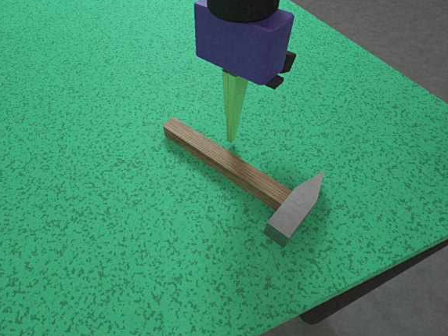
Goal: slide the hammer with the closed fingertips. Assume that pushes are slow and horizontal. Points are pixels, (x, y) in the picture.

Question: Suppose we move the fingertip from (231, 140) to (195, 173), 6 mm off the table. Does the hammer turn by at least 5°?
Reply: Yes.
